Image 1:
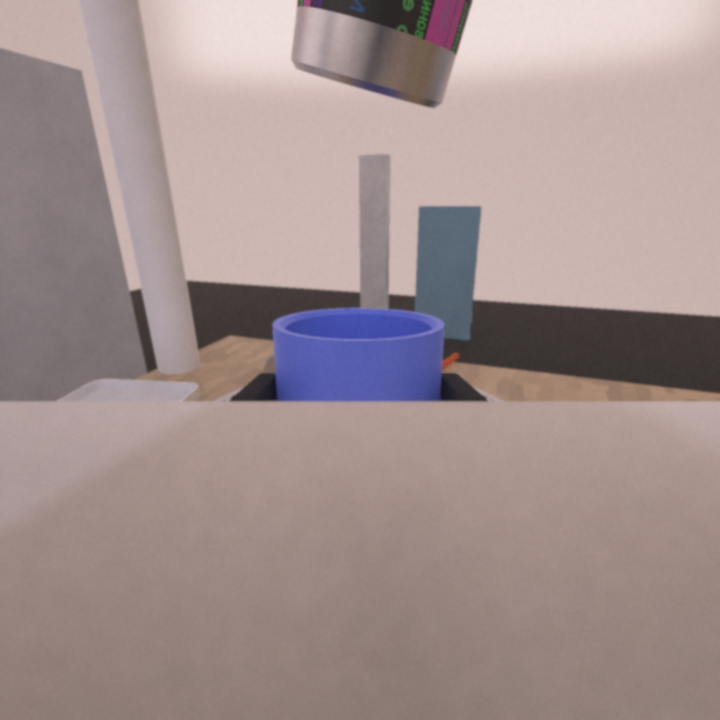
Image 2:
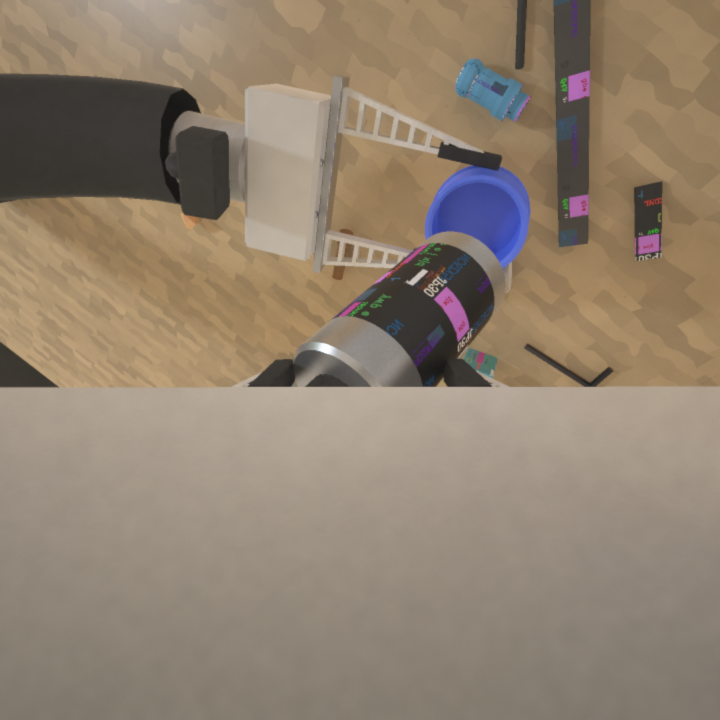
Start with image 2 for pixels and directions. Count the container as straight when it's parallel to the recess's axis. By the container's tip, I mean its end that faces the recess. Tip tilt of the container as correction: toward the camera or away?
As correction, the tip should be tilted 14° away from the camera.

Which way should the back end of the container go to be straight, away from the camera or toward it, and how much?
Toward the camera, 14 degrees.

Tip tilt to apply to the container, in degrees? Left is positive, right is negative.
+17°

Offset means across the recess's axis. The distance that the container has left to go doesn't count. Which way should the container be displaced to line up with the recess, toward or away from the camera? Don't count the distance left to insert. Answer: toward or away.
toward

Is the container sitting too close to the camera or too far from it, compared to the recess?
Too far

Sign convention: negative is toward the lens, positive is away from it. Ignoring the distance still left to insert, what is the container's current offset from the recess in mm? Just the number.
3
